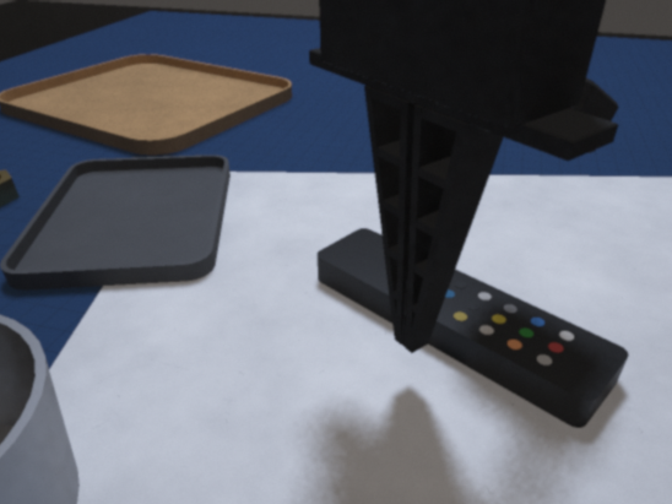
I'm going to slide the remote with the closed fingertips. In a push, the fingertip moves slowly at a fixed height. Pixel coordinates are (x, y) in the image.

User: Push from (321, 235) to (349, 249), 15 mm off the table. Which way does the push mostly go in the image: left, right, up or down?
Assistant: right

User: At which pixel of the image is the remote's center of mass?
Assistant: (452, 310)

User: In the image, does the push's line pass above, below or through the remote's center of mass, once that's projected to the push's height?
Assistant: Through it

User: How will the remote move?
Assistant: It slides along with almost no turn.
